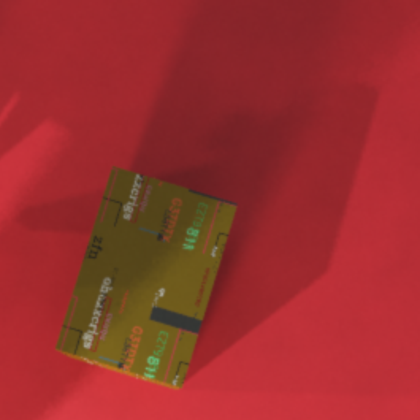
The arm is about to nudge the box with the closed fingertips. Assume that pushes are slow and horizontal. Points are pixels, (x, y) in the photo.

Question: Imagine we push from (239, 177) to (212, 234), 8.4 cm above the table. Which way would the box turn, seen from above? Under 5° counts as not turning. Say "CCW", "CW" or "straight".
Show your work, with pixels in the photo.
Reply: In the photo, it goes mostly down.
The center of mass is at (146, 286). Projected to the push's height, it's at (146, 279).
The push's line passes right of the center of mass.
Pushing down, right of the center of mass, turns it clockwise.
Answer: CW
